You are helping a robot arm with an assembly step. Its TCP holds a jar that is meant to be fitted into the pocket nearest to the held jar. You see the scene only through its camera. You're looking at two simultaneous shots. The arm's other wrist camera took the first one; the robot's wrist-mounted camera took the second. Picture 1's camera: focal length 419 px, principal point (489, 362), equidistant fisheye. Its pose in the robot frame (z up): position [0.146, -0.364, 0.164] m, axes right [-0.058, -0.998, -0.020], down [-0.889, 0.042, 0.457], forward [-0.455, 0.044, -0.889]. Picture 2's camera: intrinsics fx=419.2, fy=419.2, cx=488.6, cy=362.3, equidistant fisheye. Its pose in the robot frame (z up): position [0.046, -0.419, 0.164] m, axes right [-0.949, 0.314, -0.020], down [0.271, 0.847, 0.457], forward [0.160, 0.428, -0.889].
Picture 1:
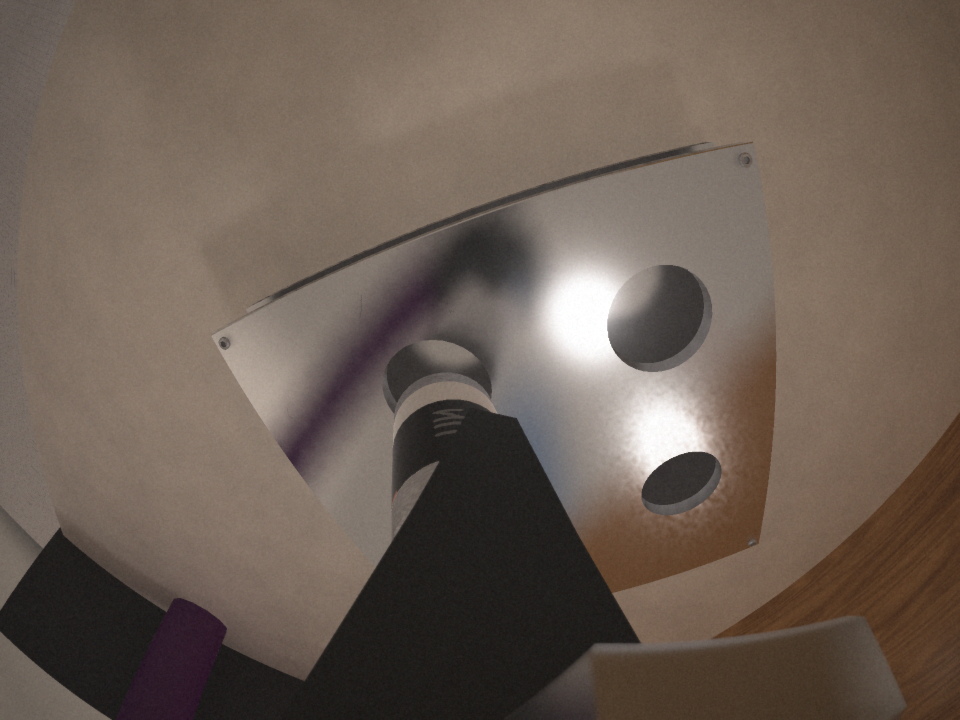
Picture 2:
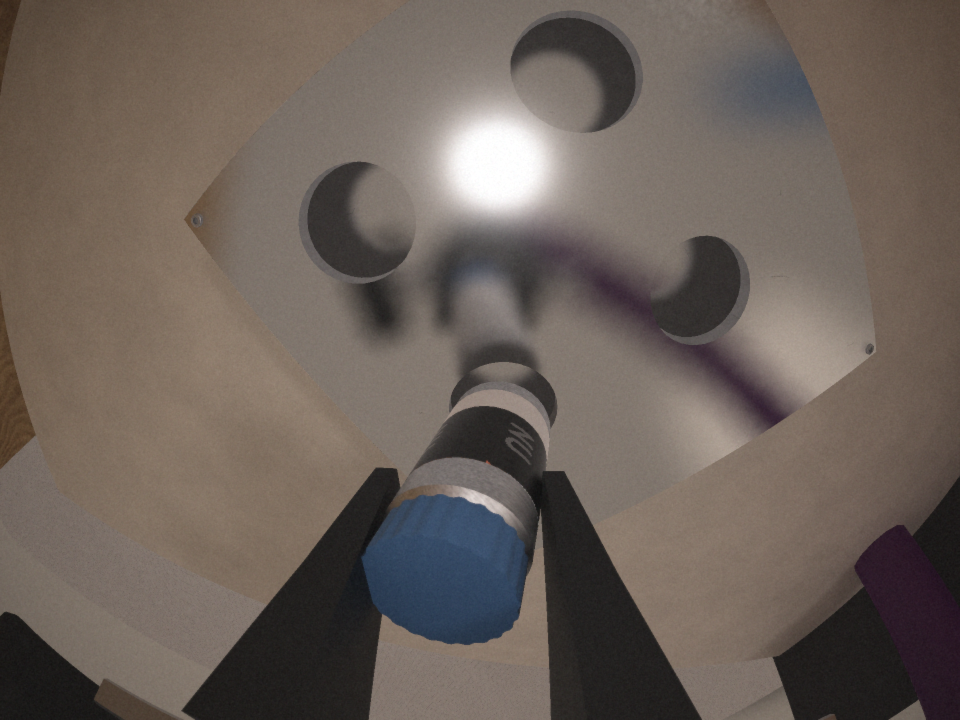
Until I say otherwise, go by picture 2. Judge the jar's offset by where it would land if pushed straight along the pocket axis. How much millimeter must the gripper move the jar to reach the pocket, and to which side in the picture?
0.7 mm to the right
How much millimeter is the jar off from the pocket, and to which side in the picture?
0.7 mm to the left
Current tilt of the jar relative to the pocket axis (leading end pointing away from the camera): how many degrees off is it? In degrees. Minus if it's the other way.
+10
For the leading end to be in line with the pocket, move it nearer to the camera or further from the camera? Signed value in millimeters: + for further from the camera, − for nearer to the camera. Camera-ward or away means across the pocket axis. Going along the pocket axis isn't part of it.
+4.5
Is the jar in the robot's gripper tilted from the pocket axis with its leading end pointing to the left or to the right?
Right
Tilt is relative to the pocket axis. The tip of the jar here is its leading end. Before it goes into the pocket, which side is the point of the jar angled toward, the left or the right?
It's angled toward the right.
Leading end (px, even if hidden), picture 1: (444, 416)
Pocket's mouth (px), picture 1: (436, 390)
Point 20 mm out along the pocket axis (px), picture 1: (428, 423)
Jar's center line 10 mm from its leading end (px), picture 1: (446, 431)
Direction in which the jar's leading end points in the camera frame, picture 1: [-0.18, -0.34, 0.92]
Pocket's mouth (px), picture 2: (503, 410)
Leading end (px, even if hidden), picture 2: (501, 425)
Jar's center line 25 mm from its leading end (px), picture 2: (486, 464)
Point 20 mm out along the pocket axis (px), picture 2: (503, 444)
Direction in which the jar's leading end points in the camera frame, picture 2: [0.19, -0.30, 0.94]
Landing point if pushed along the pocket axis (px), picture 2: (501, 400)
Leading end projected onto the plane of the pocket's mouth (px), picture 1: (448, 391)
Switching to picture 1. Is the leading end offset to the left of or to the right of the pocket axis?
Right
